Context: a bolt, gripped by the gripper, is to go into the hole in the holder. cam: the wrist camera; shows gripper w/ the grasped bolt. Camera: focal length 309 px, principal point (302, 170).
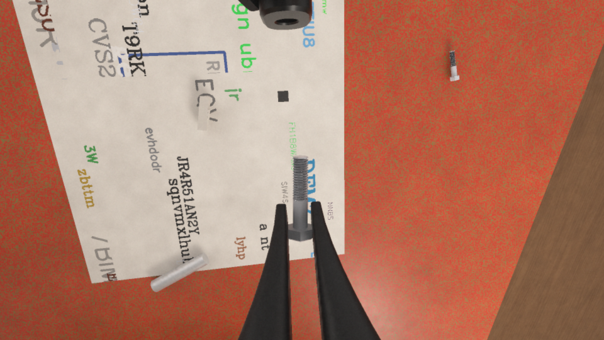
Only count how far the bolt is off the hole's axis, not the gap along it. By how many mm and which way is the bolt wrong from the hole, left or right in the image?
2 mm right
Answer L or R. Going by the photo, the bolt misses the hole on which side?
R
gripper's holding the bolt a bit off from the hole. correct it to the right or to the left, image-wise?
to the left
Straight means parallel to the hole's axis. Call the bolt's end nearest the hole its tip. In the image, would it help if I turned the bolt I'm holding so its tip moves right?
No
